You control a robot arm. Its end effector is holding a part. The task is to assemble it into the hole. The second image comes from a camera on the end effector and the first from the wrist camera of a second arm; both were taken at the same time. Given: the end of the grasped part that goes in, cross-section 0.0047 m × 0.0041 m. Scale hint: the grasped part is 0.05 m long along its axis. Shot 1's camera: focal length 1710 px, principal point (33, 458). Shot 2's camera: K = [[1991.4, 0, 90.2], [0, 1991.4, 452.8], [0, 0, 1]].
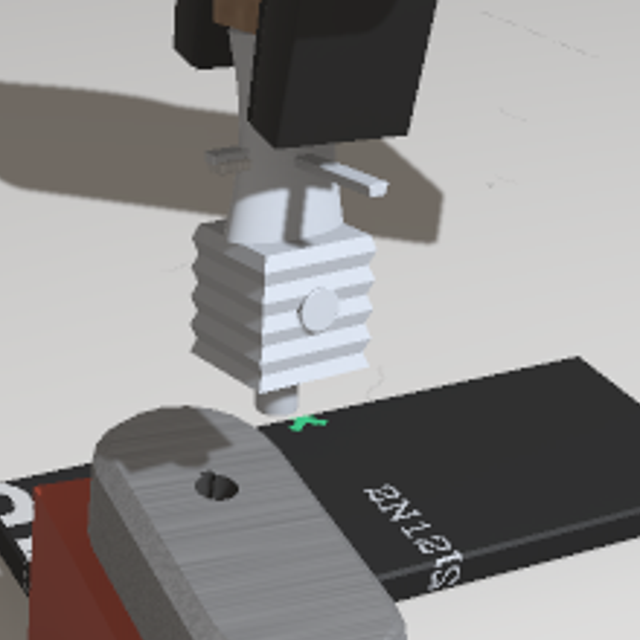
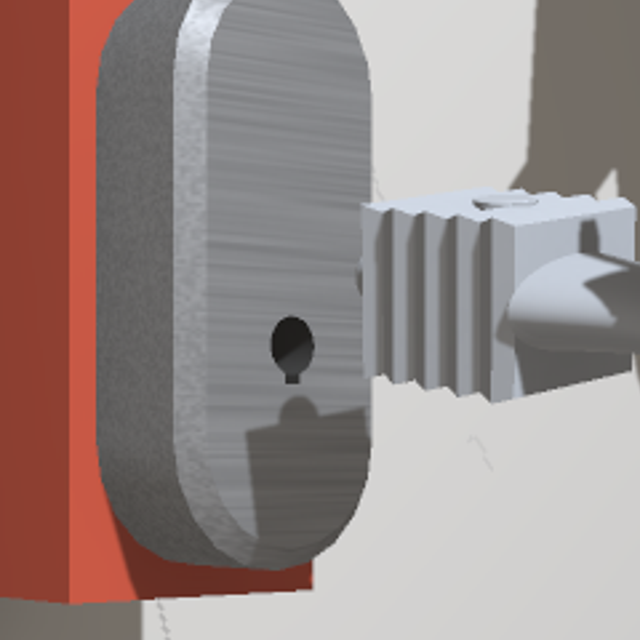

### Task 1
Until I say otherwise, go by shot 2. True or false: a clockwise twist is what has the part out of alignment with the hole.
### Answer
False
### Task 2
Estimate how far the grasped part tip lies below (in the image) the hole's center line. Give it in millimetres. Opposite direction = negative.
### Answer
-5
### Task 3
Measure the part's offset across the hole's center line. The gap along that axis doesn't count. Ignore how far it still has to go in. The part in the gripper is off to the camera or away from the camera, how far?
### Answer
To the camera, 3 mm.
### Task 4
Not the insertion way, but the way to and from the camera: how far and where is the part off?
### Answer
3 mm too close to the camera
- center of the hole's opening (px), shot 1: (216, 487)
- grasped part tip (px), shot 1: (276, 407)
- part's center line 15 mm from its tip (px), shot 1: (282, 258)
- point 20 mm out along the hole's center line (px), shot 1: (236, 315)
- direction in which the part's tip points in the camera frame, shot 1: [0.02, 0.90, 0.43]
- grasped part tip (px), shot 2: (375, 273)
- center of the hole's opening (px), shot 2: (292, 345)
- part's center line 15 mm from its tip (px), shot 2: (541, 296)
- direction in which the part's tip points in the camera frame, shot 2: [-0.59, -0.17, 0.79]
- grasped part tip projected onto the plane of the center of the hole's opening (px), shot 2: (262, 285)
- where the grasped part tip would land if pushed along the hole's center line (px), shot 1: (262, 507)
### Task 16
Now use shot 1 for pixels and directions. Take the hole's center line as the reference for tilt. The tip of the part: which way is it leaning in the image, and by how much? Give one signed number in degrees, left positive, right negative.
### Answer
-5°
